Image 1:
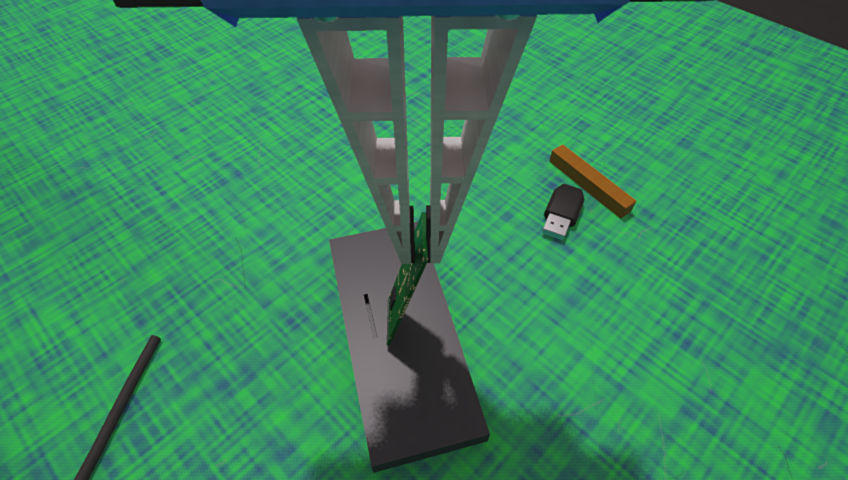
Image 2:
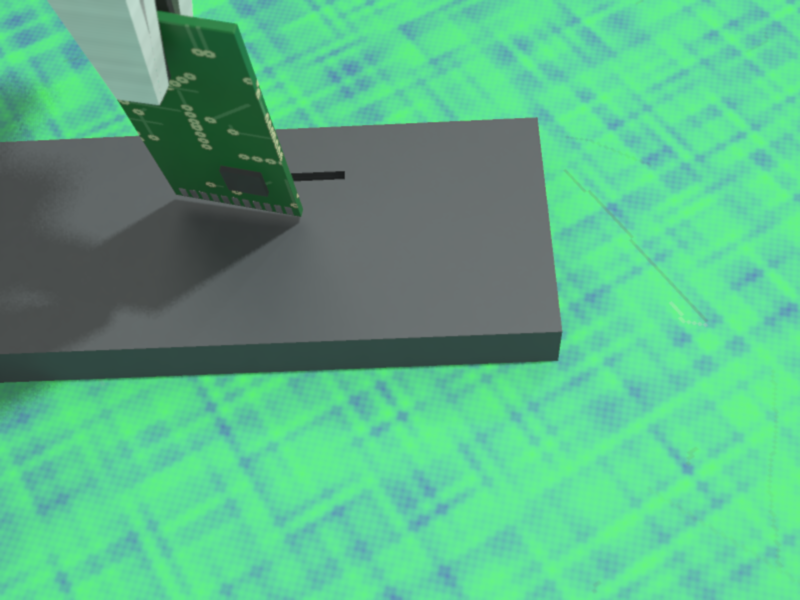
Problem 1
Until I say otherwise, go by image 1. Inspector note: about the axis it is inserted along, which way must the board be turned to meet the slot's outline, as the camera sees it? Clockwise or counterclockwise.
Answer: counterclockwise
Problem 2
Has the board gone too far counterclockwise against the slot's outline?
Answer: No
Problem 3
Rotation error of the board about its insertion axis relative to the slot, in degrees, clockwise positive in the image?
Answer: +14
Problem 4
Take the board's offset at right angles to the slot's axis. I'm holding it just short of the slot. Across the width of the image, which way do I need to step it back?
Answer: To the left.
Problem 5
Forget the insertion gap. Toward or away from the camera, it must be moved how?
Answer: Away from the camera
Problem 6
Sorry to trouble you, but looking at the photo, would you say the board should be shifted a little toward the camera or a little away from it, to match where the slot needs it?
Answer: away
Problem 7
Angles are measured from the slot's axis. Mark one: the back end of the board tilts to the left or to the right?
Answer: right
